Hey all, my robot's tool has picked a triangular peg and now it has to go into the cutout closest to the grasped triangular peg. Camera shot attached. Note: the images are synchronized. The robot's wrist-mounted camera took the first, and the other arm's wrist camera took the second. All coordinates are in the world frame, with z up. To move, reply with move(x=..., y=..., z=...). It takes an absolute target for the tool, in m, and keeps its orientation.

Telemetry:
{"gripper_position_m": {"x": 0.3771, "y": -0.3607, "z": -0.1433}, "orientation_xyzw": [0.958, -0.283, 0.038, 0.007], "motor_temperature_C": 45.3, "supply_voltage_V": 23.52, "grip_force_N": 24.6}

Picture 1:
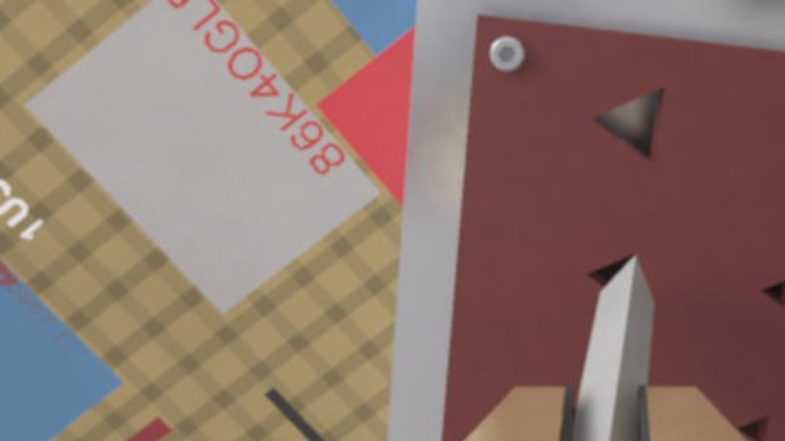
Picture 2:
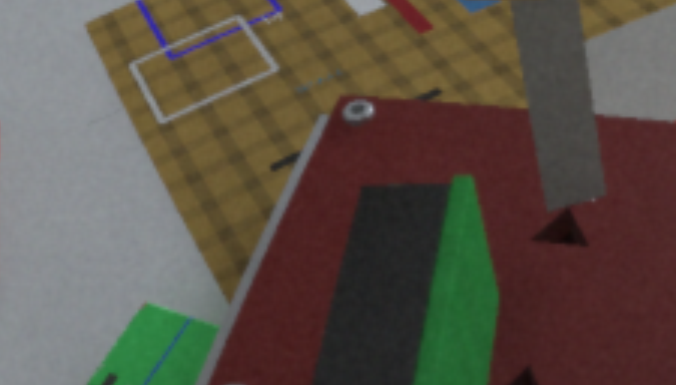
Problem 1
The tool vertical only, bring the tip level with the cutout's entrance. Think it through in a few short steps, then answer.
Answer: Now at {"x": 0.3771, "y": -0.3607, "z": -0.1433}
Move by {"x": 0.0000, "y": 0.0000, "z": -0.0092}
x: 0.3771 + 0.0000 = 0.3771
y: -0.3607 + 0.0000 = -0.3607
z: -0.1433 - 0.0092 = -0.1525
Answer: move(x=0.3771, y=-0.3607, z=-0.1525)
